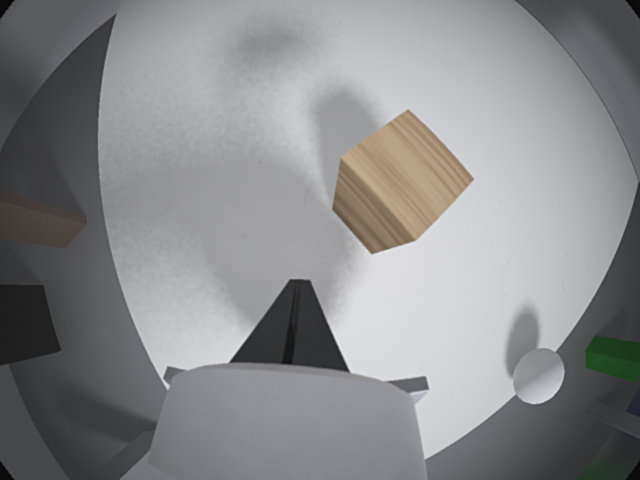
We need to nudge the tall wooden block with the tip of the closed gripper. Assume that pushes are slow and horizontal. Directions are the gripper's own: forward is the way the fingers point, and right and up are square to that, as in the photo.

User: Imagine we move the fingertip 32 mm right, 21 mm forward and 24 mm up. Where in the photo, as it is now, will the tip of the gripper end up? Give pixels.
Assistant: (366, 220)

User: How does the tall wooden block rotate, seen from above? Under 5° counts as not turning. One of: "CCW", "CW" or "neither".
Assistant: neither
